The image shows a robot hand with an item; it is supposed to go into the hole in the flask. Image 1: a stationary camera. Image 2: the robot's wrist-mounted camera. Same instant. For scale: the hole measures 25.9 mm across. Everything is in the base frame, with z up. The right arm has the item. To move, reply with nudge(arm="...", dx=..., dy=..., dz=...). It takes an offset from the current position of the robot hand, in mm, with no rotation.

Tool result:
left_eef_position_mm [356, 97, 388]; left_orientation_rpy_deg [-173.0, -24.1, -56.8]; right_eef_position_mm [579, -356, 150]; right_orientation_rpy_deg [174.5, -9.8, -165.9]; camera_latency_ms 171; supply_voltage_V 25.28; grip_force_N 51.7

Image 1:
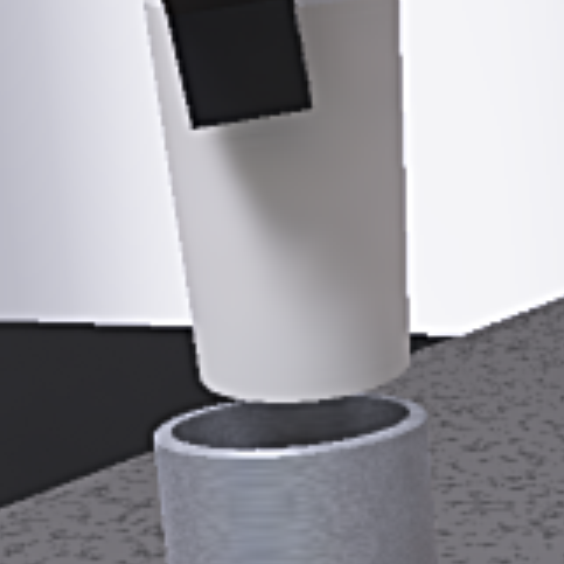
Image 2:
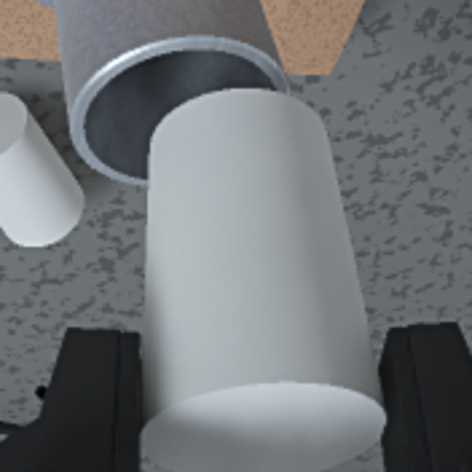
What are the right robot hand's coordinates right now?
[579, -356, 150]
